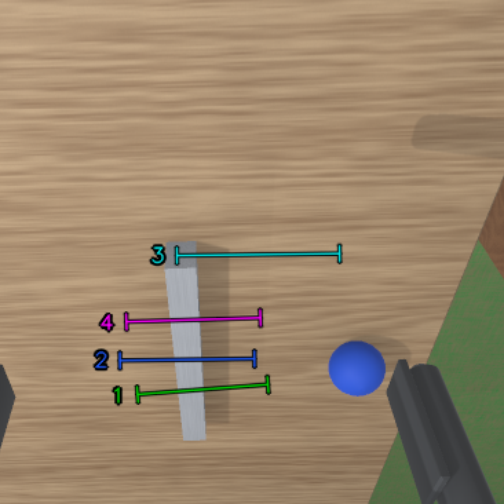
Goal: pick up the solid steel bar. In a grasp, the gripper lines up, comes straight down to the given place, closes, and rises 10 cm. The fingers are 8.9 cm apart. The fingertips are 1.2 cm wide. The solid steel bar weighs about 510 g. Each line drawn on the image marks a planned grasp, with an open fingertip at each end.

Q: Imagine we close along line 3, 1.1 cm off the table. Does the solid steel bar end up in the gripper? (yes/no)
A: no
